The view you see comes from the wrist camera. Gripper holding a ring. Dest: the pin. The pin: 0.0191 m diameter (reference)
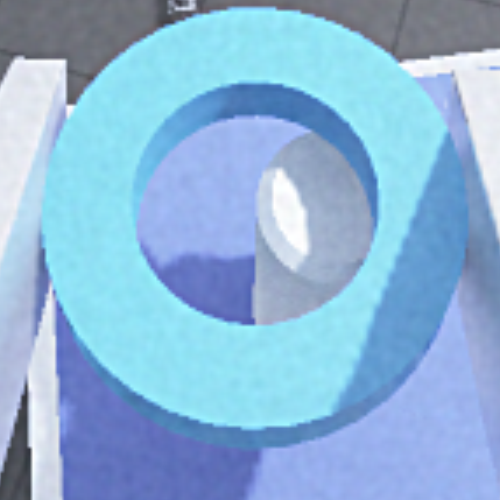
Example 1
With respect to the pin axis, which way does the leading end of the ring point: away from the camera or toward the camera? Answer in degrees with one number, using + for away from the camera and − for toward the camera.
0
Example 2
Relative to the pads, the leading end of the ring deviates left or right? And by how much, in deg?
0°
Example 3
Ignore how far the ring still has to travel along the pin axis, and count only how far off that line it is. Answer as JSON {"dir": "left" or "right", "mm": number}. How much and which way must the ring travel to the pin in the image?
{"dir": "right", "mm": 9.3}
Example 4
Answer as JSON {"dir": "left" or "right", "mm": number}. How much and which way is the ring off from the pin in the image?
{"dir": "left", "mm": 9.3}
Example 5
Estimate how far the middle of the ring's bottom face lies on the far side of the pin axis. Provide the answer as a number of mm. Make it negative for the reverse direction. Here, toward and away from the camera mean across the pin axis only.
-5.1
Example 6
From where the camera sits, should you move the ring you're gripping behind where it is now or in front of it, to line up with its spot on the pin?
Behind
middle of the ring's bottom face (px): (254, 227)
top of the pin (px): (337, 197)
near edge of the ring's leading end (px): (229, 447)
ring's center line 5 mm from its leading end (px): (255, 210)
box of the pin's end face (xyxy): [272, 135, 402, 263]
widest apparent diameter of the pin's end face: 132 px
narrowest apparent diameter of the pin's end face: 125 px
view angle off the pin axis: 22°
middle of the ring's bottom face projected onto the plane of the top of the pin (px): (254, 231)
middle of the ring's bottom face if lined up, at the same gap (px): (338, 193)
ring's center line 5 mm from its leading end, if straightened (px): (255, 210)
